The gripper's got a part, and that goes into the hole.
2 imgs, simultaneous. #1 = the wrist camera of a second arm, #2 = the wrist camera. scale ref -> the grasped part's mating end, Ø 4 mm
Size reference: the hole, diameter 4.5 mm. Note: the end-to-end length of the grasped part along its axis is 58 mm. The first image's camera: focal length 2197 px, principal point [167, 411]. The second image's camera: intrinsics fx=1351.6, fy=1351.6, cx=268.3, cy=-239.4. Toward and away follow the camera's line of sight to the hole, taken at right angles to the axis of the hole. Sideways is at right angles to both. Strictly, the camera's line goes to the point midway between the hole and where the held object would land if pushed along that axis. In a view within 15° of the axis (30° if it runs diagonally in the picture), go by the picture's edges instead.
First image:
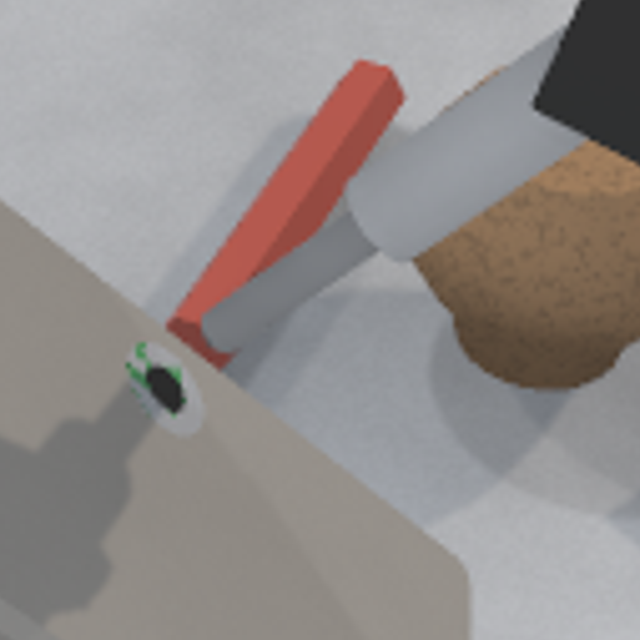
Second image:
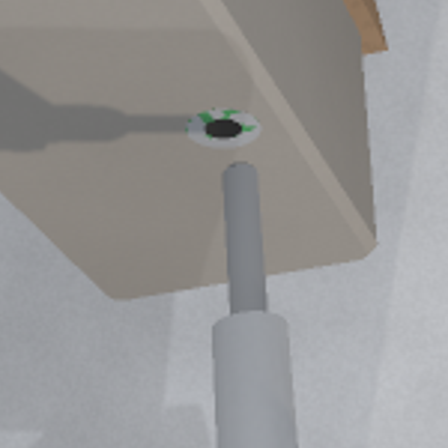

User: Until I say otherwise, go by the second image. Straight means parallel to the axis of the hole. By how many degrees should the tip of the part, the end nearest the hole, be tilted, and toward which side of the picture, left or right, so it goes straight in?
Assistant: 3° to the right
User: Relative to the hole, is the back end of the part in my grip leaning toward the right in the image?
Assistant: Yes
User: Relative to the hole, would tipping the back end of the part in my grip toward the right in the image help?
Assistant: No
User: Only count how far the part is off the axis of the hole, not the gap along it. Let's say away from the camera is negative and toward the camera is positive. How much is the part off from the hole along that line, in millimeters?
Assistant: +1 mm
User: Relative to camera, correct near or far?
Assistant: Far
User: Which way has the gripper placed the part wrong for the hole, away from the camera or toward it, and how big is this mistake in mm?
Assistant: Toward the camera, 1 mm.
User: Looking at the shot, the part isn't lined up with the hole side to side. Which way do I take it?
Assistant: Left
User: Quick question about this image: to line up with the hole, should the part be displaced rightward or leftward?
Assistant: It should be displaced leftward.
